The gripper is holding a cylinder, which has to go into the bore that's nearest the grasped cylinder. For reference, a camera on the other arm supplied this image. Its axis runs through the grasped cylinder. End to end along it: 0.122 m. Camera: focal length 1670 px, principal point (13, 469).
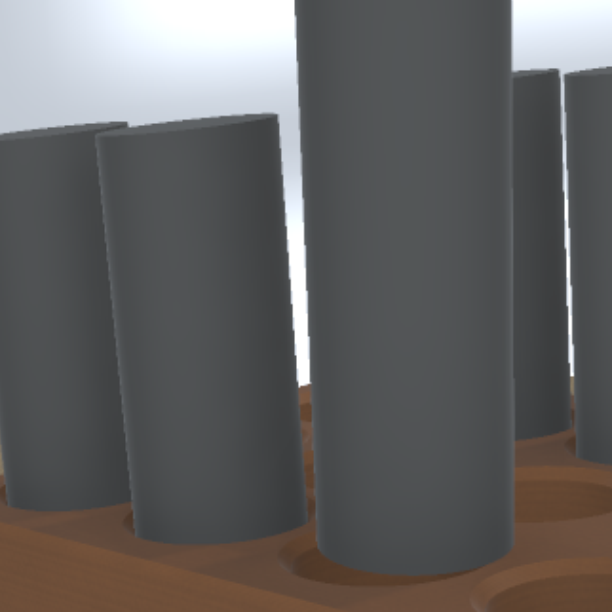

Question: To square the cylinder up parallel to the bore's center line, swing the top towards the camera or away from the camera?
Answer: Away

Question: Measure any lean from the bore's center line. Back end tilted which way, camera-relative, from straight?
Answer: Toward the camera.

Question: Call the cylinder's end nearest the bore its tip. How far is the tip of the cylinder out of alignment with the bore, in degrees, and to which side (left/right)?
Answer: 2 degrees, left

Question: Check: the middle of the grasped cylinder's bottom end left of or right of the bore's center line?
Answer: Right

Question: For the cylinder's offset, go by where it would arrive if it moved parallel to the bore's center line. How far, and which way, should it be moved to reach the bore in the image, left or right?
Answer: 4.4 mm left

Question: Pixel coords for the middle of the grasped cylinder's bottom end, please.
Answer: (414, 540)

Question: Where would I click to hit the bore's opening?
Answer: (387, 550)

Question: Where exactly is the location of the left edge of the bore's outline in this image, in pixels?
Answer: (289, 555)

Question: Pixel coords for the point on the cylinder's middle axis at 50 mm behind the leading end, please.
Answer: (407, 234)

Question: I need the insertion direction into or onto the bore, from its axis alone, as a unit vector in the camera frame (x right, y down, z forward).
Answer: [0.11, 0.96, 0.24]

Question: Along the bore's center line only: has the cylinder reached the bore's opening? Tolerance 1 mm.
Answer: Yes

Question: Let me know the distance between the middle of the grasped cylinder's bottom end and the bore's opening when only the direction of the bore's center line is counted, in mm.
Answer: 1.0 mm

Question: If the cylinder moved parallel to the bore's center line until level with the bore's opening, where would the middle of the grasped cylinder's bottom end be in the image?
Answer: (414, 546)
